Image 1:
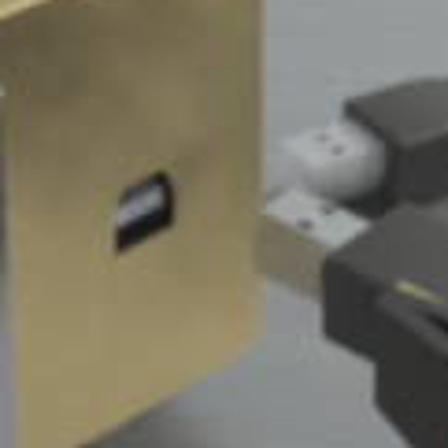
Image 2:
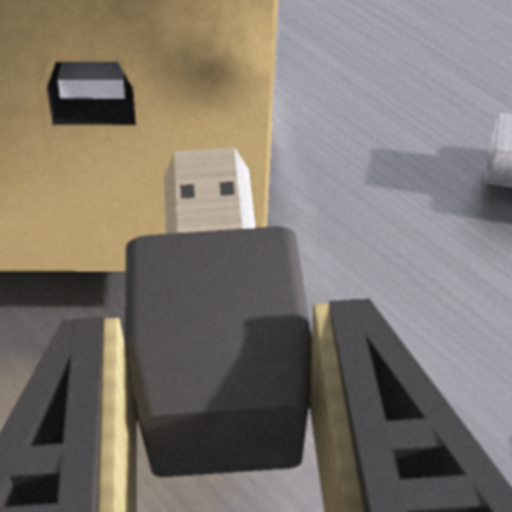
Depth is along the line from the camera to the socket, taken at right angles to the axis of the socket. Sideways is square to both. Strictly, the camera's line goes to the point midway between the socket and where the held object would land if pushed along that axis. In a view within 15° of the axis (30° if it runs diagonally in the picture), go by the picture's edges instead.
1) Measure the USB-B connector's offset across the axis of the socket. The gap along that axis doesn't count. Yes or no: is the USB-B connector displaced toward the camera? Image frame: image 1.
No
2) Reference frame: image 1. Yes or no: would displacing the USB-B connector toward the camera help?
Yes
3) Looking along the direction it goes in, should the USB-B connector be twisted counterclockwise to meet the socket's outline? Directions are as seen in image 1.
No.
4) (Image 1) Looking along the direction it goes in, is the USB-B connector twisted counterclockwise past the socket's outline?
Yes.
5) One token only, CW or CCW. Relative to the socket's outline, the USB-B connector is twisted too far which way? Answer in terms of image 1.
CCW
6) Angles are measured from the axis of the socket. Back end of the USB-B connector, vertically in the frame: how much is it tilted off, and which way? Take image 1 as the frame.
3°, up
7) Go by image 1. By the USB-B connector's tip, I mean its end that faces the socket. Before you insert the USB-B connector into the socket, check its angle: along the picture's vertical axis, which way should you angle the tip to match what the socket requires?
Up
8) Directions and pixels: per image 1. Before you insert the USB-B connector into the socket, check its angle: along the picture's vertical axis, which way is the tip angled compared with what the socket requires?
Down
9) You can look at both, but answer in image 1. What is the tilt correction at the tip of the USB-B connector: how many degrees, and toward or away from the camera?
3° away from the camera
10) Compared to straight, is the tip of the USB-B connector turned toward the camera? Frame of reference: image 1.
Yes
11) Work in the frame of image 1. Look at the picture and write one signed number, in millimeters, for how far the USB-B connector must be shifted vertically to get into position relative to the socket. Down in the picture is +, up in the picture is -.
+5.6 mm
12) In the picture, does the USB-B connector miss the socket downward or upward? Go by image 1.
It misses upward in the picture.
